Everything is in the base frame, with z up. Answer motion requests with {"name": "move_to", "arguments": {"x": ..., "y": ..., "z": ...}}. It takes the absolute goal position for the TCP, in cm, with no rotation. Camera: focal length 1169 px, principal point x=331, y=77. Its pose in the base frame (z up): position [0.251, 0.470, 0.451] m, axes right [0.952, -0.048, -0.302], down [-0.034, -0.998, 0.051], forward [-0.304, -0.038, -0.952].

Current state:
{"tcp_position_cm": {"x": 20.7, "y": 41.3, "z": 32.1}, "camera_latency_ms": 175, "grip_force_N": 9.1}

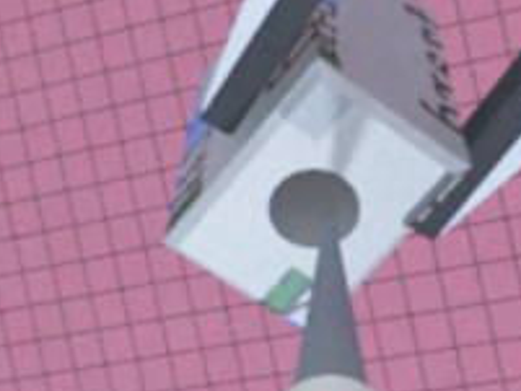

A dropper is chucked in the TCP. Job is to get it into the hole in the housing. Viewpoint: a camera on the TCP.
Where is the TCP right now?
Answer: {"x": 20.7, "y": 41.3, "z": 32.1}
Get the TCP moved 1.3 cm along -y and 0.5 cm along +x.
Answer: {"name": "move_to", "arguments": {"x": 21.2, "y": 40.0, "z": 32.1}}
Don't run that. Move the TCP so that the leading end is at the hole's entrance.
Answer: {"name": "move_to", "arguments": {"x": 20.2, "y": 41.5, "z": 31.4}}
